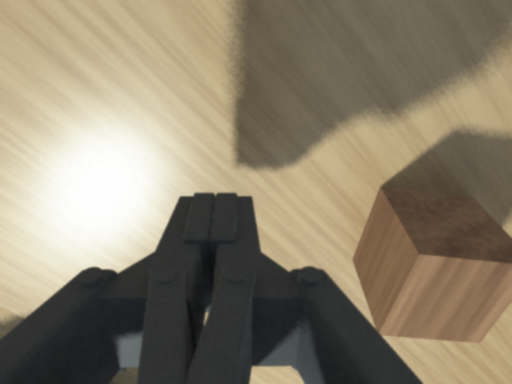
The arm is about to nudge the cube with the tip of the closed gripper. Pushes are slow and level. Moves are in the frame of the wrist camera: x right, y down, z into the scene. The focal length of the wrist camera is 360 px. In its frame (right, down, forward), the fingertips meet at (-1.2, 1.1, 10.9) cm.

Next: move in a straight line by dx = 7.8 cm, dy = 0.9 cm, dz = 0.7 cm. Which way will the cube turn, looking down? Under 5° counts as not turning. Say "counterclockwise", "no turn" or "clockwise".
clockwise

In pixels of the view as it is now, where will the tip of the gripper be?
(462, 253)

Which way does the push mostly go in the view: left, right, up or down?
right

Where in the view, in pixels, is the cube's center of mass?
(428, 262)
